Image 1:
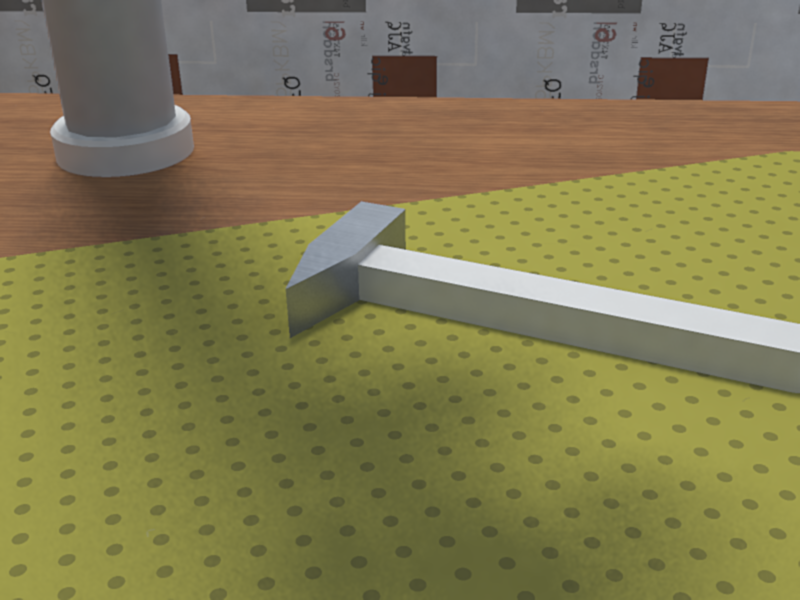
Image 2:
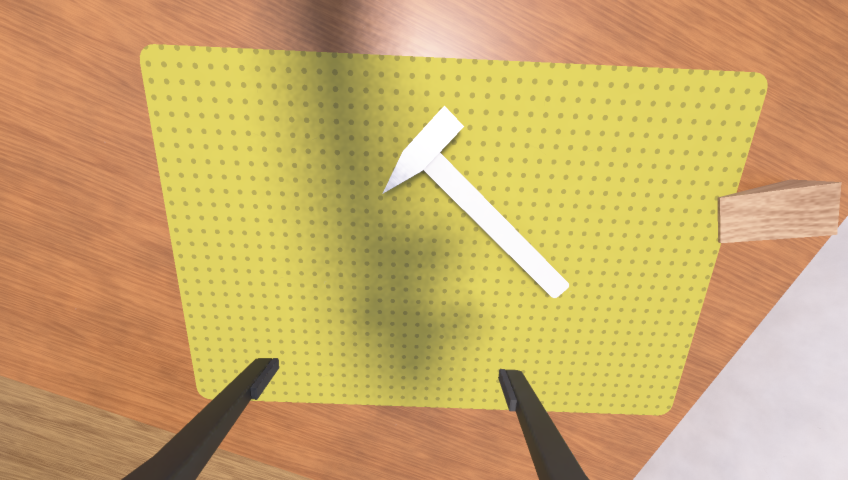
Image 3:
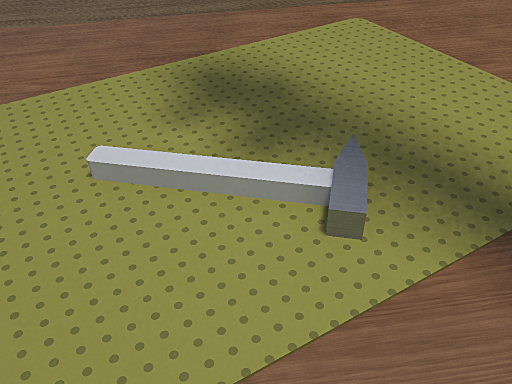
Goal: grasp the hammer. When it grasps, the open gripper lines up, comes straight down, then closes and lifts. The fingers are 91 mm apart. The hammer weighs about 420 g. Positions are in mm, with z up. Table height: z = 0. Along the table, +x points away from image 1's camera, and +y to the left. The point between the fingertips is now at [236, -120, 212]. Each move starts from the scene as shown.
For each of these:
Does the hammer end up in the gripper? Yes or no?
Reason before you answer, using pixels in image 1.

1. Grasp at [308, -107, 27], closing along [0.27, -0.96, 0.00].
Open fingertips: [254, 263] and [449, 236]
Their height above the table: 27 mm
Way in: clear.
Between the pads: nothing. They close 3 mm short of it.
Answer: No

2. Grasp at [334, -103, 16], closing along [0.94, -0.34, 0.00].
Open fingertips: [309, 289] and [382, 210]
Their height above the table: 16 mm
Way in: a finger hits the hammer at [303, 273].
Answer: No
